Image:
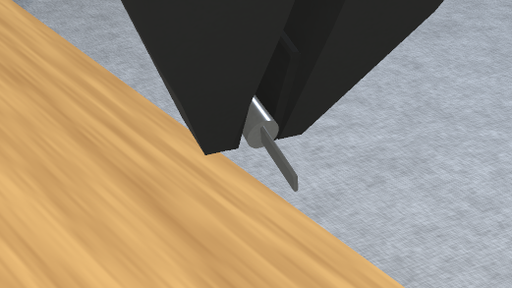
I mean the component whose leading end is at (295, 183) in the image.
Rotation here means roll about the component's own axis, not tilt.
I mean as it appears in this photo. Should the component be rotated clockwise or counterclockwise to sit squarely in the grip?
Clockwise

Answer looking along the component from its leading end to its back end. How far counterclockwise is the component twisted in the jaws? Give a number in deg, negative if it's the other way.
16

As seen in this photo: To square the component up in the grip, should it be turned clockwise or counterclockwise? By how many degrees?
Clockwise, 16°
